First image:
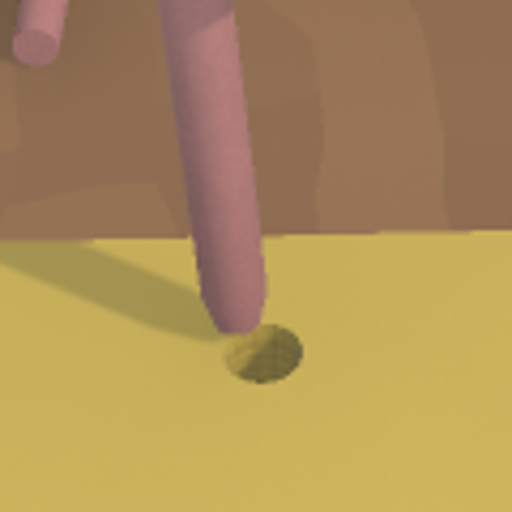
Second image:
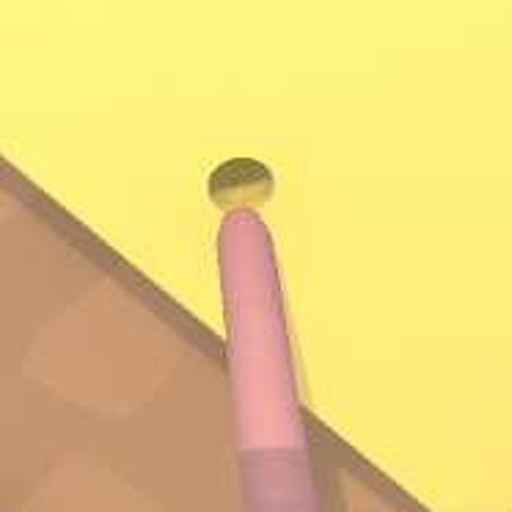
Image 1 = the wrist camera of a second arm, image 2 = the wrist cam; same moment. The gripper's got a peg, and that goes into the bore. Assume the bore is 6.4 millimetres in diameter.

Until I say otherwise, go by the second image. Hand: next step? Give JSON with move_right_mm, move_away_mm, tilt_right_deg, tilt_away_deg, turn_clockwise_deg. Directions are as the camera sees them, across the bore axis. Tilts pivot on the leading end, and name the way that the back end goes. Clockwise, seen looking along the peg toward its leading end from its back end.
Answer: {"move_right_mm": 0.5, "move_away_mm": -2.8, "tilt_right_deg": 1, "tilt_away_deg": -6, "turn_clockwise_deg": 0}
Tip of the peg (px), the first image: (238, 320)
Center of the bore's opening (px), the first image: (263, 352)
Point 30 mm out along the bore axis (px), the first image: (258, 64)
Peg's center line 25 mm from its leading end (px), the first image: (204, 67)
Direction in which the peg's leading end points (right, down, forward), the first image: [0.02, 0.83, 0.56]
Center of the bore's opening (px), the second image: (240, 186)
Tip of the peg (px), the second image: (241, 221)
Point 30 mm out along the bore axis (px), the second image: (276, 390)
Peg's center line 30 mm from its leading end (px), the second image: (274, 468)
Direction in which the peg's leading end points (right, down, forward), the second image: [0.05, -0.57, 0.82]
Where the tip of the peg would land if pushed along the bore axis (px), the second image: (239, 211)
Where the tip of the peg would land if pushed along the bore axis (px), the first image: (238, 335)
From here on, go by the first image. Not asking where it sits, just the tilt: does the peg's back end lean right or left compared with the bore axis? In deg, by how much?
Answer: Left, 5°
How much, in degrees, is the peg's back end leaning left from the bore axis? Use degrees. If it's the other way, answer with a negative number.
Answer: 5
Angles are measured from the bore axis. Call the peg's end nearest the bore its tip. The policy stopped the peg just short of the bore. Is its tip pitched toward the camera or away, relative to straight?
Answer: Its tip is pitched toward the camera.
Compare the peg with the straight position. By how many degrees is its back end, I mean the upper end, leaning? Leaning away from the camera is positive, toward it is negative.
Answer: +5°
